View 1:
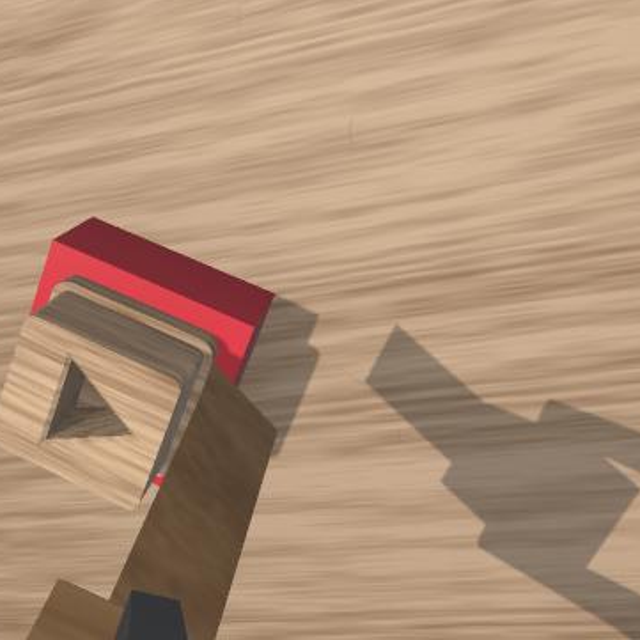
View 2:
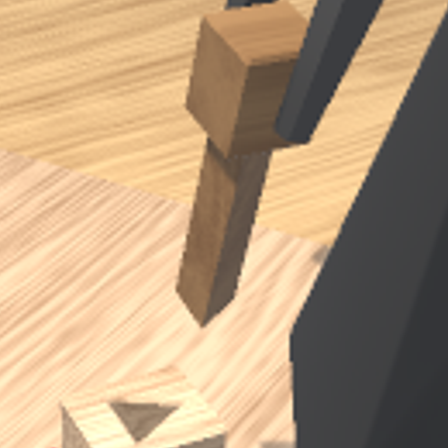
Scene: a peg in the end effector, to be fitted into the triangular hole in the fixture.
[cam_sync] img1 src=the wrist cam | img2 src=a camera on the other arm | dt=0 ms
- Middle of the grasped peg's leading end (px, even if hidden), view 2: [203, 308]
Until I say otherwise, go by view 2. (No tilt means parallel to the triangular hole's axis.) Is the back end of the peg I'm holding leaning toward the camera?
Yes.
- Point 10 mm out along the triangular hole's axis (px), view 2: [142, 383]
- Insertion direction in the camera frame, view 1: [0.30, -0.21, 0.93]
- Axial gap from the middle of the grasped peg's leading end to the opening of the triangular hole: 12 mm
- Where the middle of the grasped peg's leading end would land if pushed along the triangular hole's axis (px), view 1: [242, 381]
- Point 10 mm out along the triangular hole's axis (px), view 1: [62, 434]
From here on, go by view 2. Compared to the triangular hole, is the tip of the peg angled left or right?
Left.
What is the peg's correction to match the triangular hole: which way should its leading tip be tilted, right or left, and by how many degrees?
Right, 8 degrees
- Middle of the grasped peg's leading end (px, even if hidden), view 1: [228, 407]
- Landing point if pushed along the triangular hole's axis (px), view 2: [201, 344]
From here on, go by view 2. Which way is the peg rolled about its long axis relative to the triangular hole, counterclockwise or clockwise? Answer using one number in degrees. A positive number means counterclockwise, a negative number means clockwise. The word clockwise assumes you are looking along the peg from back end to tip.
1
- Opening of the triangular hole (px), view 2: [141, 413]
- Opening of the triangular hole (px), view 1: [81, 413]
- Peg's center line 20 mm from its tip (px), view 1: [201, 477]
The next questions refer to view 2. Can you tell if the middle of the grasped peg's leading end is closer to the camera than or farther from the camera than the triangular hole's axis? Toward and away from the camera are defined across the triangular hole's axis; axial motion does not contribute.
Farther
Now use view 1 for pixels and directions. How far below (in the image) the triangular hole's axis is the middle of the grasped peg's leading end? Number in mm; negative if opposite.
-11
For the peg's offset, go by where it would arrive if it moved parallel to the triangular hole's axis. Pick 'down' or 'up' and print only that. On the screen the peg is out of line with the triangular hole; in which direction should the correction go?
down
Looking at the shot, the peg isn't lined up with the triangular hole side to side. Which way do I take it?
Left
